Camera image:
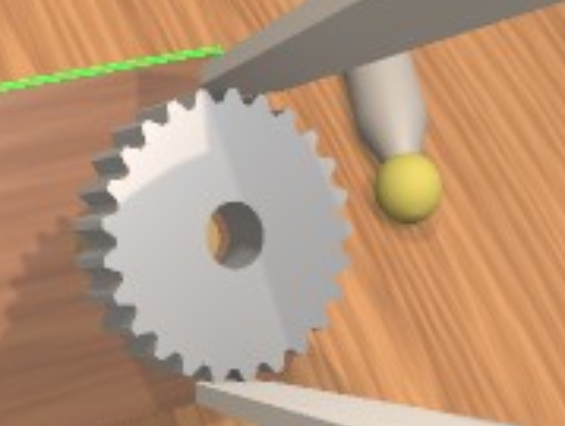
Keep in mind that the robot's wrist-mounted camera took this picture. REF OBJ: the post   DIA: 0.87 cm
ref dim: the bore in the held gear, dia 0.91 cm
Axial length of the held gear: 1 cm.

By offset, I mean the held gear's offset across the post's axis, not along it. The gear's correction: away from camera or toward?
Away from the camera.
